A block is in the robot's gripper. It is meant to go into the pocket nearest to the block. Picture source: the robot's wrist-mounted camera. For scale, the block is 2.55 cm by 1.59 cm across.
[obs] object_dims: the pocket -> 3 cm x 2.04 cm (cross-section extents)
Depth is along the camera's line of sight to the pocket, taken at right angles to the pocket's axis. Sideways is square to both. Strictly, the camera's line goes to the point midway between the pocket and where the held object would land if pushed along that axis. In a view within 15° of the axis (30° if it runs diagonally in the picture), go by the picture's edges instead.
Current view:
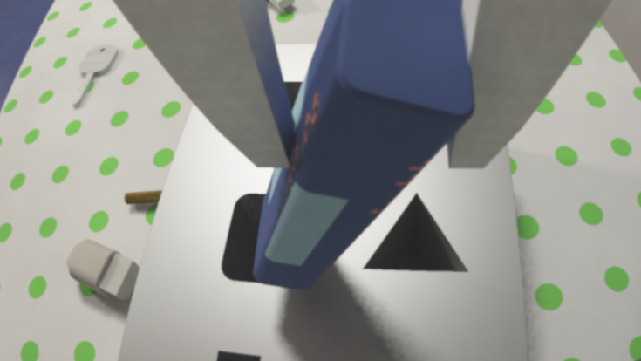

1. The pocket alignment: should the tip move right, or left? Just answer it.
Left
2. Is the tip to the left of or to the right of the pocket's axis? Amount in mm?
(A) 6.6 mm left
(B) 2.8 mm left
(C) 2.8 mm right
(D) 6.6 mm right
D
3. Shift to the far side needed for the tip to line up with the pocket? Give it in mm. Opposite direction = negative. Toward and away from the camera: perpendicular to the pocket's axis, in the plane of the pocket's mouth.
12.9
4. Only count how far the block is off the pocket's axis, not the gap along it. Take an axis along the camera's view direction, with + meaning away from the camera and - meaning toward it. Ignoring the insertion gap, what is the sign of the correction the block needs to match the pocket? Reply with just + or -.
+
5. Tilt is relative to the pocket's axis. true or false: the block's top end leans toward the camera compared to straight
true
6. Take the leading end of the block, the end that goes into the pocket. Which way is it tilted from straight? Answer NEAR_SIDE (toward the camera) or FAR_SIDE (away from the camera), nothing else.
FAR_SIDE
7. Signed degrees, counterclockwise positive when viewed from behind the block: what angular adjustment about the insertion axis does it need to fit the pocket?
-2
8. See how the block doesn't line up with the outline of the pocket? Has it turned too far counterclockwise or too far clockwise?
counterclockwise
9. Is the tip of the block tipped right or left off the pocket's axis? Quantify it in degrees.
Left, 15°
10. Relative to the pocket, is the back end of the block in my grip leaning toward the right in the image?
Yes
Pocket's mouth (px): (258, 236)
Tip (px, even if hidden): (287, 241)
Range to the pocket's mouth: 14.4 cm
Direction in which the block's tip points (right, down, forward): [-0.36, 0.46, 0.81]
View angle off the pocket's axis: 30°
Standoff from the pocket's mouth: 13.0 mm
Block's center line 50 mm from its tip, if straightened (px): (236, 118)
